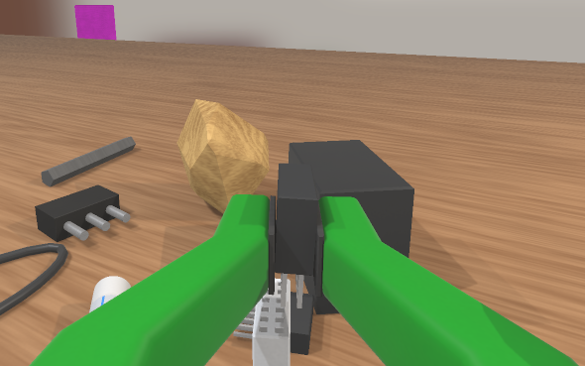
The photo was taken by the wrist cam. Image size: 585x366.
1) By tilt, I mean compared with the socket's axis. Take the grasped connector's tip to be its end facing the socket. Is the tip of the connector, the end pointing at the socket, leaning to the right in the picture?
No
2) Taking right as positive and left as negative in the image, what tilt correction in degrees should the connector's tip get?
2°
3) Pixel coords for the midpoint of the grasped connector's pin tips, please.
(290, 283)
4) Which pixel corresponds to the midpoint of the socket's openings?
(273, 304)
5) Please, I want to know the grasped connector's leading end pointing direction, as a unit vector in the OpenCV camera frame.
[-0.03, 0.97, 0.22]
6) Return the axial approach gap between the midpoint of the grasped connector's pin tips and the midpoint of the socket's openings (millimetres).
6 mm
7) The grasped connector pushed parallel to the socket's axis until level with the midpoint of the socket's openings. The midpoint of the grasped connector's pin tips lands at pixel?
(290, 306)
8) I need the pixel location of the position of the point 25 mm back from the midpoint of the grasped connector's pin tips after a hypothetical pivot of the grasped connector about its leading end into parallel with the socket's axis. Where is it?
(291, 184)
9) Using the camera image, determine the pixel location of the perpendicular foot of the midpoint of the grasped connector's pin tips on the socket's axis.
(273, 282)
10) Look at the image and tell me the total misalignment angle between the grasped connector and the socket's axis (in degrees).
3°
